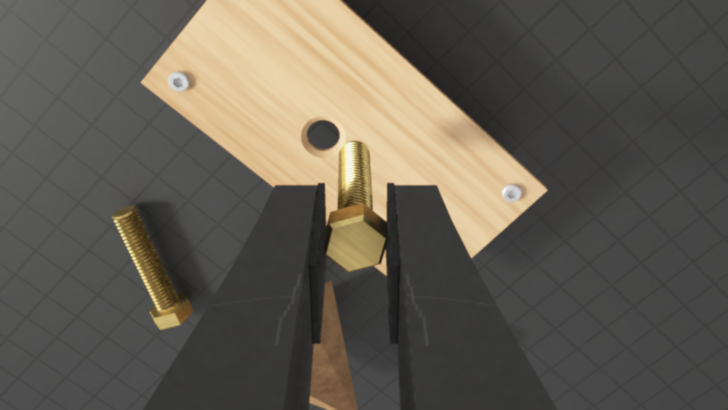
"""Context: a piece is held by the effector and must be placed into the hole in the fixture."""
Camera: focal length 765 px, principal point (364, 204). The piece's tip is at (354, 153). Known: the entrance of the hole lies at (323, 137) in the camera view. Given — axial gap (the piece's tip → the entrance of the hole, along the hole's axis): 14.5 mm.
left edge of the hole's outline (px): (306, 136)
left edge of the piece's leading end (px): (338, 152)
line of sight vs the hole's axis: 21 degrees
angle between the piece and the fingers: 1 degree
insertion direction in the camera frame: [-0.01, -0.44, 0.90]
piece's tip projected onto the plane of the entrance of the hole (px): (354, 126)
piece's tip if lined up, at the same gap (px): (320, 165)
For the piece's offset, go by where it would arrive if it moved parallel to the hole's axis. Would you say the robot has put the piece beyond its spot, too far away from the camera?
No
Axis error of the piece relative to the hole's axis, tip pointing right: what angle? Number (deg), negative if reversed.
-1
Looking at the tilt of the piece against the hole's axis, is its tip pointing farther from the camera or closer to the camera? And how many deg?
closer, 4 degrees
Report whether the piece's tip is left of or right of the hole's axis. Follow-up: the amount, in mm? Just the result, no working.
right, 6.3 mm
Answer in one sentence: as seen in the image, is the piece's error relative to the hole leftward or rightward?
Its error is rightward.
